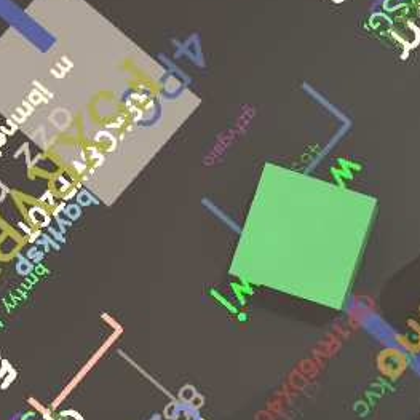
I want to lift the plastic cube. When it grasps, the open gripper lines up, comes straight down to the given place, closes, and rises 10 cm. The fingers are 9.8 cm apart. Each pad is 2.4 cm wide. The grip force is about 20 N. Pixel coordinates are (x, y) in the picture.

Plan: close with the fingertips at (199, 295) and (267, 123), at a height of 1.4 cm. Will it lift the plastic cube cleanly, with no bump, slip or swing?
No.
